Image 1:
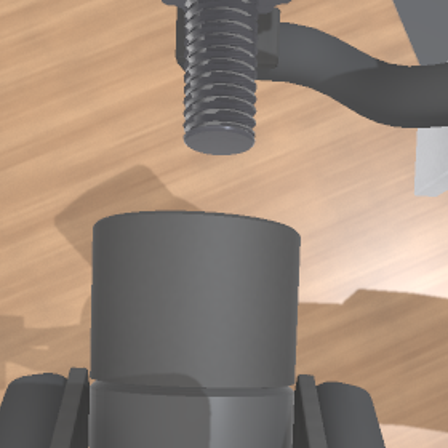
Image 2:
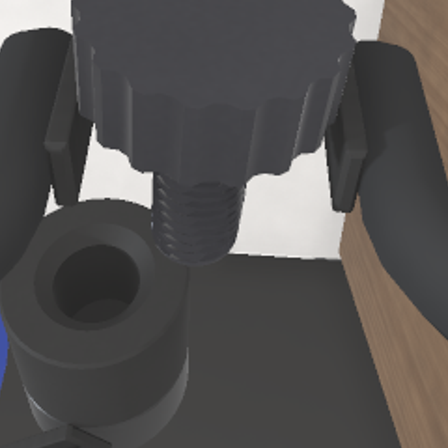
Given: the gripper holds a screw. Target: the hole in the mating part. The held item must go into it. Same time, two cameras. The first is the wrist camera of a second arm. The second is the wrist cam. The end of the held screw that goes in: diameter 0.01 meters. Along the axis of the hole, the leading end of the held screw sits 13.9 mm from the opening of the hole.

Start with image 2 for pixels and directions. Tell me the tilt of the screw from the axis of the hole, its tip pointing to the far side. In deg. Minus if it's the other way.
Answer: 0
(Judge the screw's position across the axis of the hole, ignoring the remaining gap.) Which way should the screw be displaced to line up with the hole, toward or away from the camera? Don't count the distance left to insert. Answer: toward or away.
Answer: away
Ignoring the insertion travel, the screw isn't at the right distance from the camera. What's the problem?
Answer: It's too close to the camera.
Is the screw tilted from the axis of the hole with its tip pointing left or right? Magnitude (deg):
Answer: Left, 3 degrees
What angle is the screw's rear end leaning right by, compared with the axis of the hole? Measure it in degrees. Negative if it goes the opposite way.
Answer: 3
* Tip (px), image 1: [219, 143]
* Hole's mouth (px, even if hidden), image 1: [198, 231]
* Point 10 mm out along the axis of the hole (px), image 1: [200, 143]
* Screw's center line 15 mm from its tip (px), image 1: [221, 31]
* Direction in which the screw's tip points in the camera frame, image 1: [-0.02, 1.00, 0.02]
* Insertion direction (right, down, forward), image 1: [-0.03, 1.00, 0.07]
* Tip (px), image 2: [194, 229]
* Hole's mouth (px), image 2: [95, 273]
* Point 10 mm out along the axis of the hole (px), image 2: [88, 228]
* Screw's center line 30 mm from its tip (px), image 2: [215, 26]
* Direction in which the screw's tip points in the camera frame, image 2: [-0.12, 0.75, 0.65]
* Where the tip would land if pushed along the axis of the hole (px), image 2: [193, 293]
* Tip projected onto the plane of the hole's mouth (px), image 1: [216, 248]
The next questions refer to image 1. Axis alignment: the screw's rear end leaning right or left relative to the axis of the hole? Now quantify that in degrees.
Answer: Left, 1 degree
